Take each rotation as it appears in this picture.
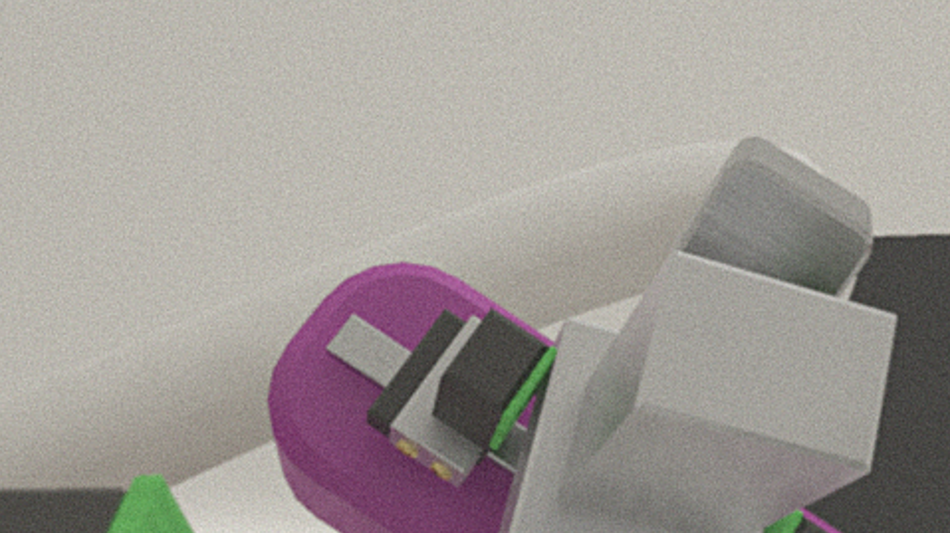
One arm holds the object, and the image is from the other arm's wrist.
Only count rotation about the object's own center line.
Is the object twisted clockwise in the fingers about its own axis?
no

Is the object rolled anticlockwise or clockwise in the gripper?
anticlockwise
